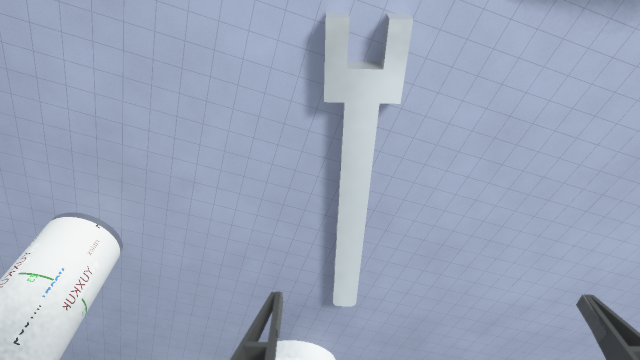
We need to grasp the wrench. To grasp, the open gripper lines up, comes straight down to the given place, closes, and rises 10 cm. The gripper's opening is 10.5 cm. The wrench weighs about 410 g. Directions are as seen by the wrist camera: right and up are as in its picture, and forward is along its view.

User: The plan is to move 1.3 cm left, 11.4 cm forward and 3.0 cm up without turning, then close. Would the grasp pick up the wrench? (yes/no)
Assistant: yes

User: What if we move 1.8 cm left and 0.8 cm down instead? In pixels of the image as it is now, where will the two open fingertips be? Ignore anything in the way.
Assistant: (232, 318) and (527, 321)

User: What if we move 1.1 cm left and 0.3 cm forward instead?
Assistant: (253, 293) and (541, 296)
